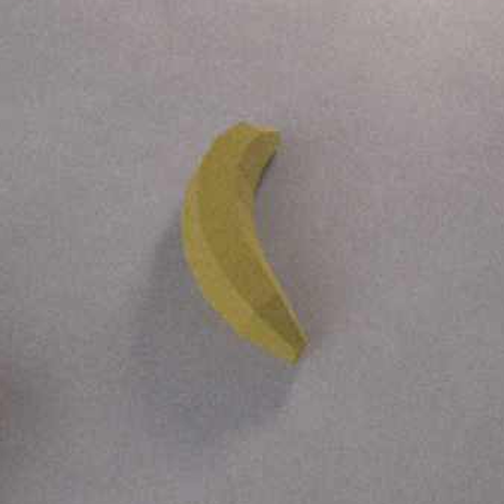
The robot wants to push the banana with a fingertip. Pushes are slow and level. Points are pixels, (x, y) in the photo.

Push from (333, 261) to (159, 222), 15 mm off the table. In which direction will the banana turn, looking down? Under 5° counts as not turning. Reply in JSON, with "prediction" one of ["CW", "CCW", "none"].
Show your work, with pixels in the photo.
In the photo, it goes mostly left.
The center of mass is at (232, 217).
The push's line passes below the center of mass.
Pushing left, below the center of mass, turns it clockwise.
Answer: {"prediction": "CW"}
